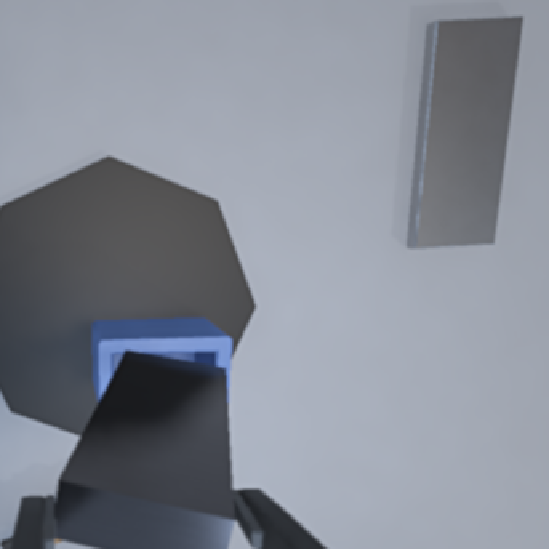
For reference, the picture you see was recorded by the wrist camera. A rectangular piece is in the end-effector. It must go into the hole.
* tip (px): (171, 376)
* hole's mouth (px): (165, 374)
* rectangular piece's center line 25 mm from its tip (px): (167, 398)
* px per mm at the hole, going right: 2.3
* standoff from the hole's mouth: 10 mm
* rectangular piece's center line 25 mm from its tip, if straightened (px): (184, 396)
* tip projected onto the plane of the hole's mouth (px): (167, 369)
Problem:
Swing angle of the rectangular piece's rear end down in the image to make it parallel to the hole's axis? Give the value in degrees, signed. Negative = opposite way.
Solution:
-2
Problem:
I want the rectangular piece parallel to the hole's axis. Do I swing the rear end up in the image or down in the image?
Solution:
up
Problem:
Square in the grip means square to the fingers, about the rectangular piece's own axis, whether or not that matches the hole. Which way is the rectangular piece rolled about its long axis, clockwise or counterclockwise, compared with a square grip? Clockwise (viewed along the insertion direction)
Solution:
clockwise
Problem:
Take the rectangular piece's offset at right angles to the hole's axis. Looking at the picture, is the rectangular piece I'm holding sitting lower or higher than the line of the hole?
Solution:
higher
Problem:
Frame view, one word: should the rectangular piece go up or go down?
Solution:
down
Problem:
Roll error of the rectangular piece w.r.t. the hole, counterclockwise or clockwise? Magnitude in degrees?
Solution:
8° clockwise
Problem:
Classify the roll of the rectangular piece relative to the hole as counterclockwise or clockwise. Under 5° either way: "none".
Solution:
clockwise
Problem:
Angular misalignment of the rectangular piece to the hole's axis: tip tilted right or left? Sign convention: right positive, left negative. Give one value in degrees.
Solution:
15
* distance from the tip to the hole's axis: 3 mm
